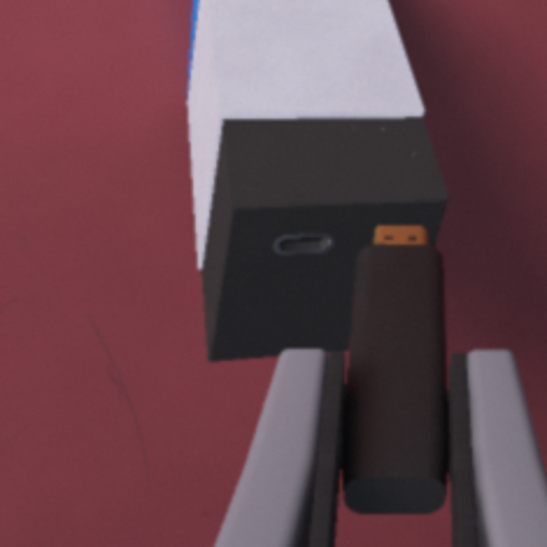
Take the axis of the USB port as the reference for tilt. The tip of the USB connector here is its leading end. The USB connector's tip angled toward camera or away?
away

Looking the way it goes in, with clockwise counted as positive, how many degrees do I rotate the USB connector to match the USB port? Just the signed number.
+9

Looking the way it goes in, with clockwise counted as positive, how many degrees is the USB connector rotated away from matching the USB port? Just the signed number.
-9

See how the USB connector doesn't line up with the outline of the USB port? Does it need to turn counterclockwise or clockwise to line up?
clockwise

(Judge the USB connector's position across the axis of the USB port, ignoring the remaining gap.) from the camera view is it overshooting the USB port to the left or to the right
to the right

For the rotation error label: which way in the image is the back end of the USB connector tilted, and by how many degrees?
Left, 11°

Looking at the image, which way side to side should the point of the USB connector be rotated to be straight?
Left

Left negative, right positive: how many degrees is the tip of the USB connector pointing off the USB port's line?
11°

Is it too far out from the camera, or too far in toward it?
Too far in toward the camera, 9.3 mm.

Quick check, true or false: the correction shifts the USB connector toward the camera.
False
